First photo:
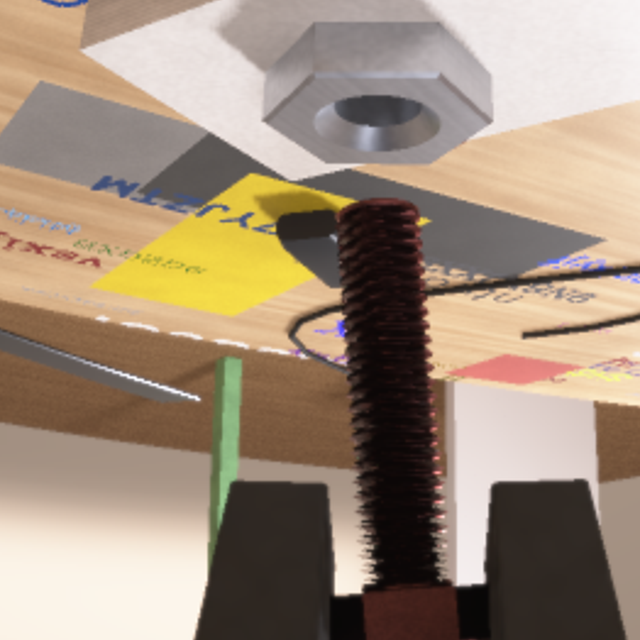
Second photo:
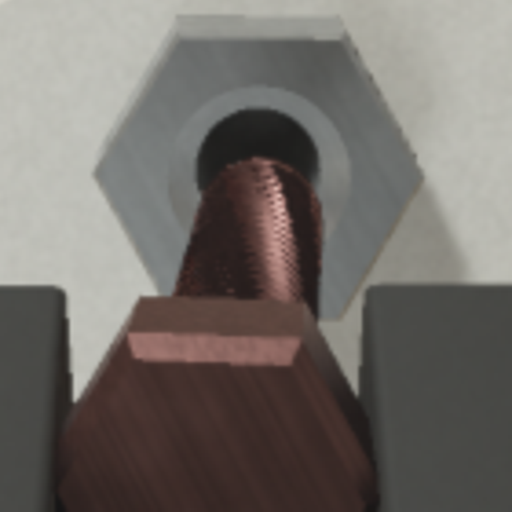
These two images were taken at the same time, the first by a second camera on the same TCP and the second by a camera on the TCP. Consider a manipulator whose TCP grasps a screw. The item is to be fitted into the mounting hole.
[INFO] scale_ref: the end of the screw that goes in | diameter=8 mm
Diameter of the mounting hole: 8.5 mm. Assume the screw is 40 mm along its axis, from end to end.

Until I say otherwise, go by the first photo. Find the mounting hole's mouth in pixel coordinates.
(377, 124)

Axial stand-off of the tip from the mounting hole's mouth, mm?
9.0 mm

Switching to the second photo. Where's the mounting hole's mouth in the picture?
(258, 177)

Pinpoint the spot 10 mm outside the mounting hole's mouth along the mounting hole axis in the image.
(262, 224)

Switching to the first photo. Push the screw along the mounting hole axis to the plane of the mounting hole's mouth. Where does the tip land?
(378, 124)

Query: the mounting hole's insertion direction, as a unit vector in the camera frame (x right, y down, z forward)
[0.00, -0.90, 0.44]

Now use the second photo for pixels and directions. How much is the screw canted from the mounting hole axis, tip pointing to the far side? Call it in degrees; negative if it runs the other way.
1.5

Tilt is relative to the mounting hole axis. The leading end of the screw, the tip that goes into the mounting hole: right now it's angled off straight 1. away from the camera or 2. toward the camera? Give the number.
1

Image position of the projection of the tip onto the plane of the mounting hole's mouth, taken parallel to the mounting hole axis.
(257, 179)

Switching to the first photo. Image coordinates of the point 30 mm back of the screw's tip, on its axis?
(403, 542)

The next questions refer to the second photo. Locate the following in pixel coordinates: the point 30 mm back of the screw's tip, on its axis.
(226, 406)

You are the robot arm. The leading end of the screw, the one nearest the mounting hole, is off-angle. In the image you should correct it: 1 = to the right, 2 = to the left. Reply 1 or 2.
2

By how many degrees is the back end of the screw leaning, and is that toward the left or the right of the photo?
4.3°, toward the left.

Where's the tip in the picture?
(261, 220)

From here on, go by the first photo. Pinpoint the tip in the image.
(377, 212)

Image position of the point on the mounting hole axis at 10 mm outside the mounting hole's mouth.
(376, 222)

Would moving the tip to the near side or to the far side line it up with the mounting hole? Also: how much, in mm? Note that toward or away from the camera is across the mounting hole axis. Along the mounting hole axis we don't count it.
Far side, 0.1 mm

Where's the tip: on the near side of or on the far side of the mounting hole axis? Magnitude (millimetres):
Near side, 0.1 mm
